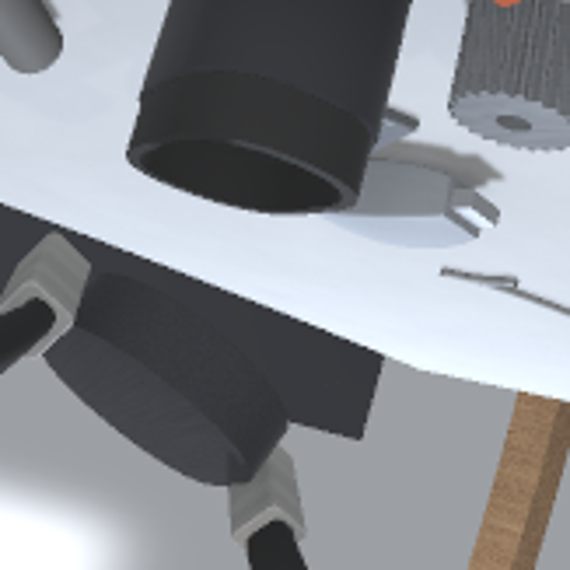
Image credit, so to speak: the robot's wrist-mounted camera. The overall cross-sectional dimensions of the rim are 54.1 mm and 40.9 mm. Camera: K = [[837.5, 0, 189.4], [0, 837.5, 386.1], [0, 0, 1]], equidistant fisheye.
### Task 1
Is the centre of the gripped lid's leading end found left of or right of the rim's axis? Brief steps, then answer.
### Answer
Leading end at [175, 363], rim at [236, 179]
Gap along the axis ≈ 39.2 mm
Pushed straight on, it lands at [229, 173]
Its miss has a component of 8.1 px left
Scale that way ≈ 5.0 px/mm
Offset = 8.1 / 5.0 = 1.6 mm
Answer: left
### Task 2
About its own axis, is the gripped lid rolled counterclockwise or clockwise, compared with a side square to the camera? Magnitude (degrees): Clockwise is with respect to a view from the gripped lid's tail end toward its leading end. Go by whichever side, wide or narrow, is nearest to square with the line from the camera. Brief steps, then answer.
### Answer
Across its leading end, its midline runs from [84, 287] to [263, 437]
Square to the camera, that would run from [82, 291] to [267, 435]
So it's rolled about 7° clockwise
Answer: clockwise, 7 degrees
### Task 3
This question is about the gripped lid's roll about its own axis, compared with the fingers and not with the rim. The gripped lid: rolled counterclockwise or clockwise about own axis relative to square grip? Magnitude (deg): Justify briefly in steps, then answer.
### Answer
Across its leading end, its midline runs from [84, 287] to [263, 437]
Square in the fingers, that would run from [91, 283] to [252, 437]
So it's rolled about 13° counterclockwise
Answer: counterclockwise, 13 degrees
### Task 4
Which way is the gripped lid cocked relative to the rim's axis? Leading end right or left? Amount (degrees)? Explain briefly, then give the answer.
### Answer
Leading end at [175, 363]
10 mm back along its center line: [144, 403]
If it were straight, that would be at [161, 413]
The difference has a component of 18.7 px left
At about 5.19 px/mm, that's 18.7 / 5.19 = 3.6 mm
Its tail end leans asin(3.6 / 10) = 21° that way, so its leading end points right
Answer: right, 21 degrees
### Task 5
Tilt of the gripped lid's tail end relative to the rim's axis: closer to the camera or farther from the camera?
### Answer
closer
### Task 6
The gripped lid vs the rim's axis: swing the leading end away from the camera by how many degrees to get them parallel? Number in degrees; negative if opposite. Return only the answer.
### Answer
-17
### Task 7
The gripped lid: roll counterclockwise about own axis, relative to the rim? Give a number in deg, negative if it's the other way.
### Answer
14
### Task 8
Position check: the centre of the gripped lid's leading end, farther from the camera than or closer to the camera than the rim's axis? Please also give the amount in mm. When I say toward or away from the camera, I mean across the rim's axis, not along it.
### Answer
Hard to tell from this view: probably between 13.0 mm closer and 0.0 mm. A closer look or another angle would help.
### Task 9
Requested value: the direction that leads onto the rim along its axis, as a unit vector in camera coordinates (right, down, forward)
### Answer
[0.27, -0.96, 0.00]
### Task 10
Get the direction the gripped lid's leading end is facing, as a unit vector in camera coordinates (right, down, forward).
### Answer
[0.58, -0.76, 0.27]
